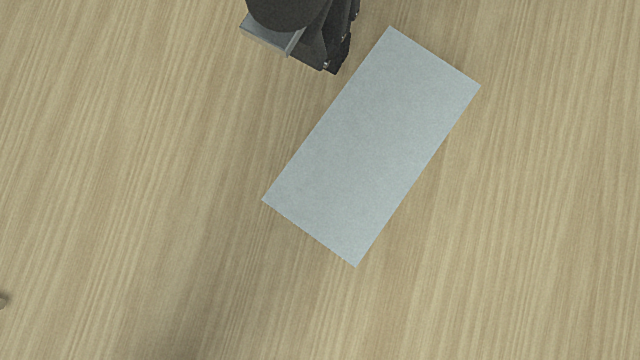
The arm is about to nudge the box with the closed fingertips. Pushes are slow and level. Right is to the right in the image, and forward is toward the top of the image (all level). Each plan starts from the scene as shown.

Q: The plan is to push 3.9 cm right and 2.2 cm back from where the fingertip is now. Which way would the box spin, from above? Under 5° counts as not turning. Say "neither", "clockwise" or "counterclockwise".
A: clockwise

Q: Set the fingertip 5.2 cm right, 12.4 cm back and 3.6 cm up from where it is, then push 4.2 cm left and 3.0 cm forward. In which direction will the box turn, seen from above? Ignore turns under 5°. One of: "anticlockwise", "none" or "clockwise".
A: clockwise

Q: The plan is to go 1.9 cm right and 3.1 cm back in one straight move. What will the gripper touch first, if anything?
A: The box

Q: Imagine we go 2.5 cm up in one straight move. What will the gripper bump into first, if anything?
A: Nothing

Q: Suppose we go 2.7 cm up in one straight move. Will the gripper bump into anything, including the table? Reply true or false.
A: false
